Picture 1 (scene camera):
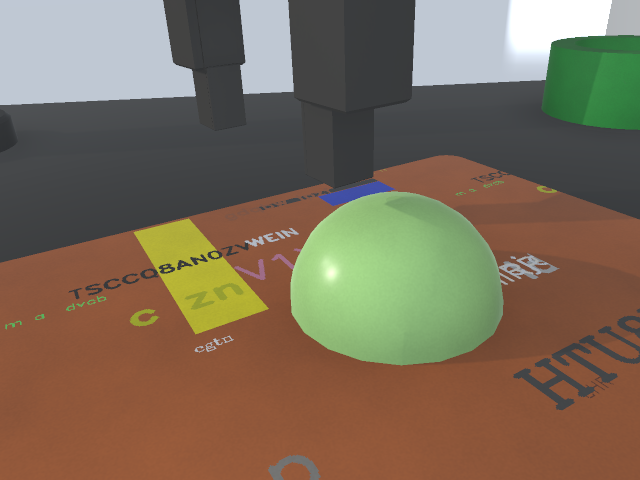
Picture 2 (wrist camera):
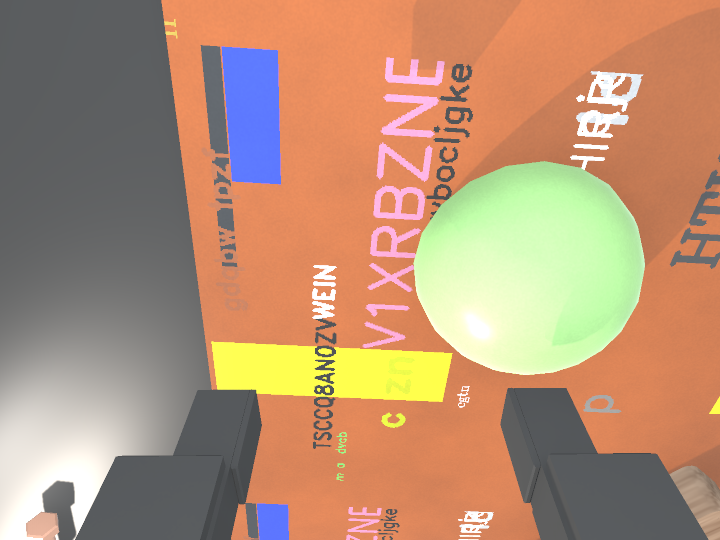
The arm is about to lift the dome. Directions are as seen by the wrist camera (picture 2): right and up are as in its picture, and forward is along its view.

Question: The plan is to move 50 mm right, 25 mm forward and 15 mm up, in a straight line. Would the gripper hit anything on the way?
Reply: Yes

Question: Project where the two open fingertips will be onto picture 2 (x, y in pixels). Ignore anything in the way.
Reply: (429, 340) and (635, 339)
